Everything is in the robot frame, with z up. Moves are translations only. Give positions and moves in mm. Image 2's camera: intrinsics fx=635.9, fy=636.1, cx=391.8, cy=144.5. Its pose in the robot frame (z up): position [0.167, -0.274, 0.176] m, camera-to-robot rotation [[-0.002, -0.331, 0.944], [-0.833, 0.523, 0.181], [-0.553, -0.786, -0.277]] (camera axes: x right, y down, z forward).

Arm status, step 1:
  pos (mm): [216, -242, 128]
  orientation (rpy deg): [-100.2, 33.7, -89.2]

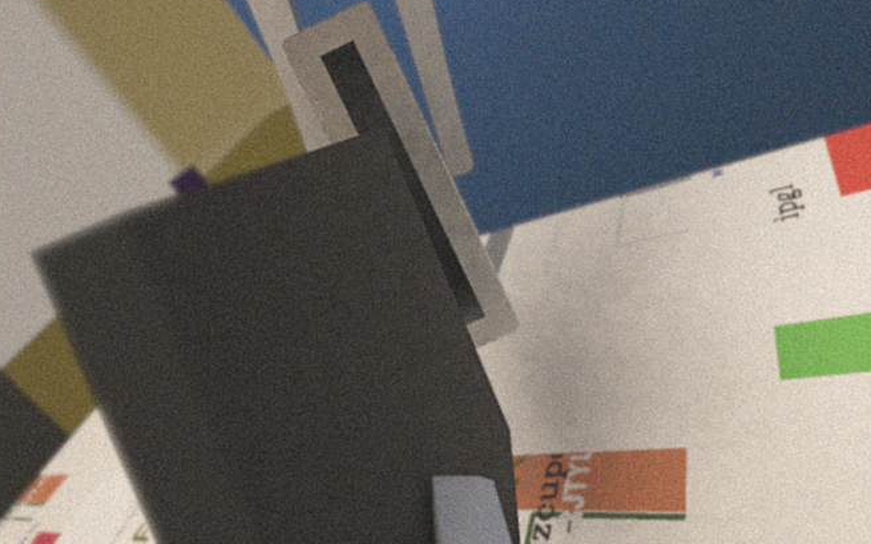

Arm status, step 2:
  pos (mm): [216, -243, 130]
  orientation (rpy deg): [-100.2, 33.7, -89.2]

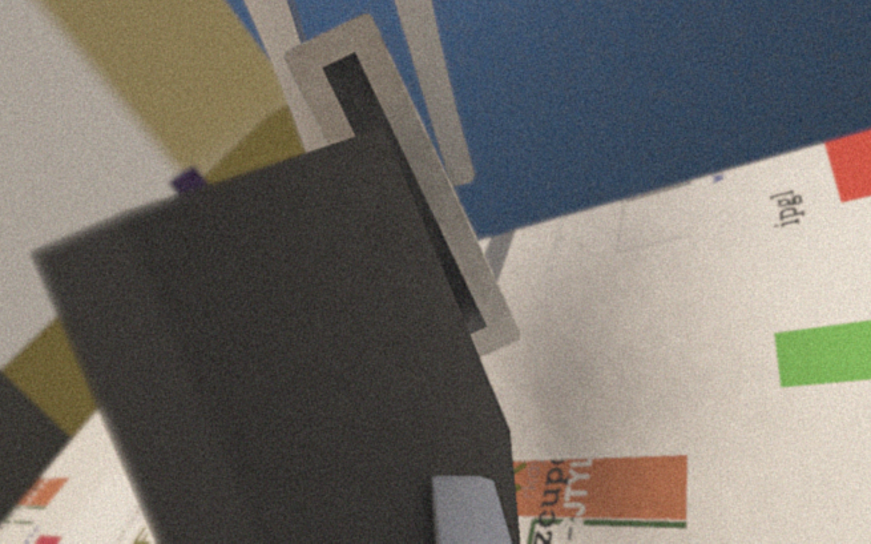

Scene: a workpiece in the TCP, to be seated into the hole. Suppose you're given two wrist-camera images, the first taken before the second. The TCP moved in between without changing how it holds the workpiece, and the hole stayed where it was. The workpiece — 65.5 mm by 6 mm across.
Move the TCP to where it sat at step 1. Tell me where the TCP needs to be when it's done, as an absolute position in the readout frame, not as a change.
[216, -242, 128]
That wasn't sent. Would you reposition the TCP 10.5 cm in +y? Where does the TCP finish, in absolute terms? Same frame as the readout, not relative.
[216, -138, 130]
